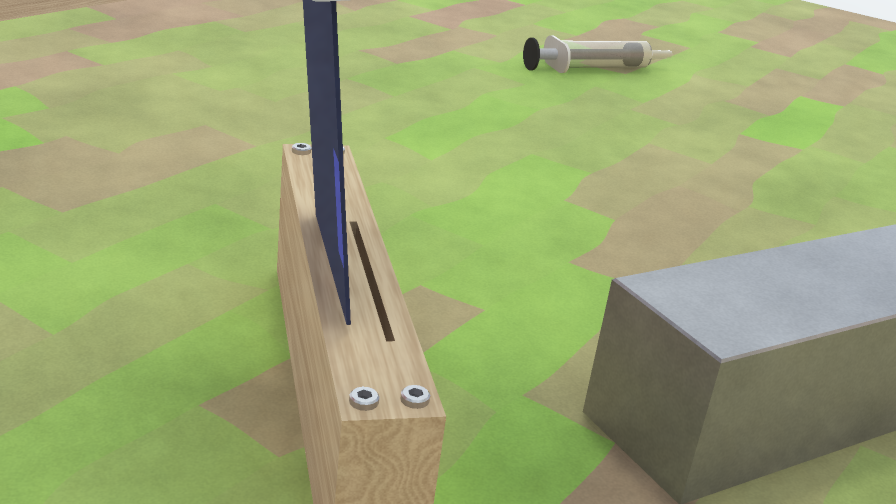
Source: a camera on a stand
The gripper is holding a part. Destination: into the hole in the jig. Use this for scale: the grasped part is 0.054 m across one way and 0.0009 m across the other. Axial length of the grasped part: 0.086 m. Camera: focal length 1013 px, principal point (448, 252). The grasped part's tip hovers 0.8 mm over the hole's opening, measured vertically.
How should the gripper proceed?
Swing the part's upper end 6 degrees to the right, pivoting on its leading end. Shift the part 8.9 mm to the right and 2.0 mm nearer to the camera. Then push it straight in.
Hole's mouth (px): (370, 275)
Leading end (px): (331, 265)
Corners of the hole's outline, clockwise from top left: (349, 222), (357, 222), (394, 339), (385, 340)
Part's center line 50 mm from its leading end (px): (320, 51)
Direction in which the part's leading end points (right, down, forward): [-0.01, 0.89, 0.46]
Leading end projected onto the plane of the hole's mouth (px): (331, 267)
